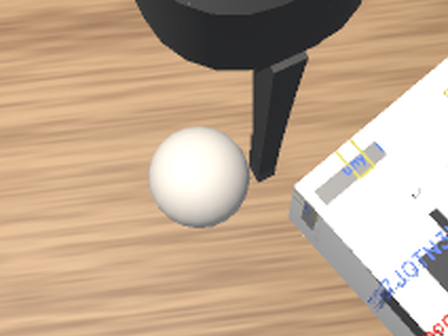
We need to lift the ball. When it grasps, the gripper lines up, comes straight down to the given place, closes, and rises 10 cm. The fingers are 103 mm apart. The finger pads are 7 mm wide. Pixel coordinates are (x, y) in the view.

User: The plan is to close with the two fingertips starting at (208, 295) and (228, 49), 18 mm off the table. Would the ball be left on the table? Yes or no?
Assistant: No
